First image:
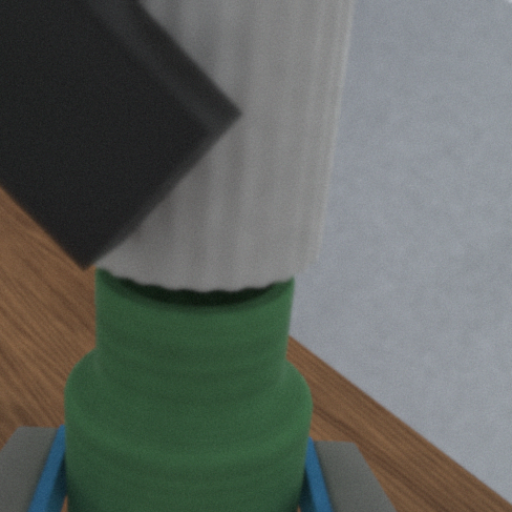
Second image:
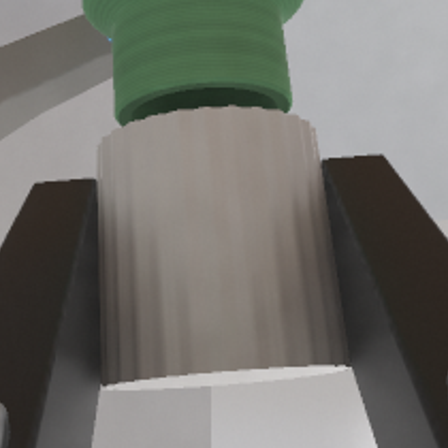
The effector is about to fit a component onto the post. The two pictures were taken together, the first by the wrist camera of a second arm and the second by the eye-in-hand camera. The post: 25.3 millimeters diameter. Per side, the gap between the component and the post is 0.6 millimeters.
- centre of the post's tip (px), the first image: (194,270)
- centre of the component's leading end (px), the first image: (196,237)
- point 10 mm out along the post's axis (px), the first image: (199,194)
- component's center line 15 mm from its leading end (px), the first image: (203,116)
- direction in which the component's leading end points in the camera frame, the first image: [-0.03, 0.89, 0.46]
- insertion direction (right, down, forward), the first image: [-0.03, 0.89, 0.46]
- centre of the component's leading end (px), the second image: (206,144)
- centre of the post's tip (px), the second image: (204,114)
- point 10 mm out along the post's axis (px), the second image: (209,184)
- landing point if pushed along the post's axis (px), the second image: (204,114)
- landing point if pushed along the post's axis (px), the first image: (194,270)
